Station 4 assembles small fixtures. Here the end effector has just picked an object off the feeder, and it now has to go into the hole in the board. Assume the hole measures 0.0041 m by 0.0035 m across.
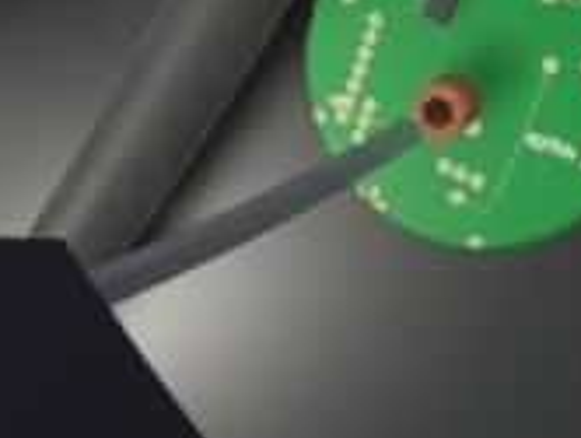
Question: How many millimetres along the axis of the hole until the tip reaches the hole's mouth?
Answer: 7 mm
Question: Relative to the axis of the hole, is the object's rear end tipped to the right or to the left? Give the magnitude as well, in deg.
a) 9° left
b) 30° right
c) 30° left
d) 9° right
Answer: a
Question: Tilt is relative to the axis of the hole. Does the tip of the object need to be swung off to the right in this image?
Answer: No.
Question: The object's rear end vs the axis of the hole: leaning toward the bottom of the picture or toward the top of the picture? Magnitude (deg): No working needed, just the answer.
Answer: 4° down
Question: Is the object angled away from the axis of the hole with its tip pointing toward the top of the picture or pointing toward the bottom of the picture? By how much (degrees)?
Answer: 4° up
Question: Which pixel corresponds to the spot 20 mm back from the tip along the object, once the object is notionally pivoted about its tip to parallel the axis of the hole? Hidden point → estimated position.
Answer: (309, 197)
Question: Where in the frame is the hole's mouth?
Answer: (437, 113)
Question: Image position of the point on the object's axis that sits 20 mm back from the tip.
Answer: (280, 204)
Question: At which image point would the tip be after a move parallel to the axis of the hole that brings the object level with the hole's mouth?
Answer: (436, 112)
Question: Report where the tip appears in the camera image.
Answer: (409, 131)
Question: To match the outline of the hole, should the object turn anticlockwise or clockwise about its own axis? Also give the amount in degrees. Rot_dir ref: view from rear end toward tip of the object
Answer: Can't tell exactly from this view: probably between 32° clockwise and 4° clockwise. A closer look or another angle would help.
